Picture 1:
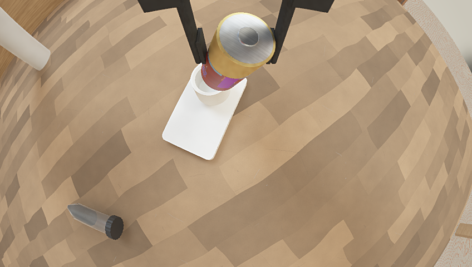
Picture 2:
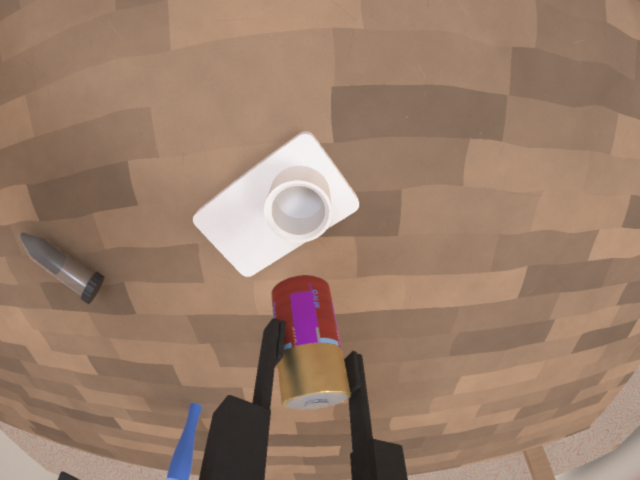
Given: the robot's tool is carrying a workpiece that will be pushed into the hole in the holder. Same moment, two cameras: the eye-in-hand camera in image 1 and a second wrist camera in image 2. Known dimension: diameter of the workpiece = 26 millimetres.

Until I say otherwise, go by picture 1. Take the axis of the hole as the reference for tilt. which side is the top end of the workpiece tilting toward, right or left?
right
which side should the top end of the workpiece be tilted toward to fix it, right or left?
left
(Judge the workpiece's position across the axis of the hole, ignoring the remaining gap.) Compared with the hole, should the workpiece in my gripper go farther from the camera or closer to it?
It should go farther from the camera.
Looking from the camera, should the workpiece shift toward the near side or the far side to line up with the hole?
Far side
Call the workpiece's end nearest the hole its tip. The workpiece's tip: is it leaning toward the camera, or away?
away
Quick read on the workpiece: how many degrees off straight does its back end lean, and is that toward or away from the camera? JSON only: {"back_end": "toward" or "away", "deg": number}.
{"back_end": "toward", "deg": 16}
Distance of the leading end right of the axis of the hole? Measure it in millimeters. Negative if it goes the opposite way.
+9
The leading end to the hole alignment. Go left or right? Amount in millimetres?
Left, 9 mm
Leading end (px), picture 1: [220, 71]
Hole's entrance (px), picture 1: [209, 77]
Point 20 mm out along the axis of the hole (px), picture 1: [206, 65]
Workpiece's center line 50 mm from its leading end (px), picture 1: [247, 37]
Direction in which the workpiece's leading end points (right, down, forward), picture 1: [-0.29, -0.02, 0.96]
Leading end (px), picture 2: [300, 291]
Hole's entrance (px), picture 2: [298, 212]
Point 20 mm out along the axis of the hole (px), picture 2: [296, 231]
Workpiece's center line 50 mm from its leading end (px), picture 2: [316, 402]
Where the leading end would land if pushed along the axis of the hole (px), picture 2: [302, 248]
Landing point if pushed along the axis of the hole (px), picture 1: [224, 94]
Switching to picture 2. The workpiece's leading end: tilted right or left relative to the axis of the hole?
Left
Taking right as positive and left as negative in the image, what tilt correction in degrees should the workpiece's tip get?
10°
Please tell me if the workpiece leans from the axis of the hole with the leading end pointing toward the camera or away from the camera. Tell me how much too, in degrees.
Toward, 19 deg
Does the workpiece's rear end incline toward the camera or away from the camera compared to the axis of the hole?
Away
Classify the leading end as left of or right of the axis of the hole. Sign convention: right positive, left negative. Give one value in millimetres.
+4
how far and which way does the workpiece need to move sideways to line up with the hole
4 mm left
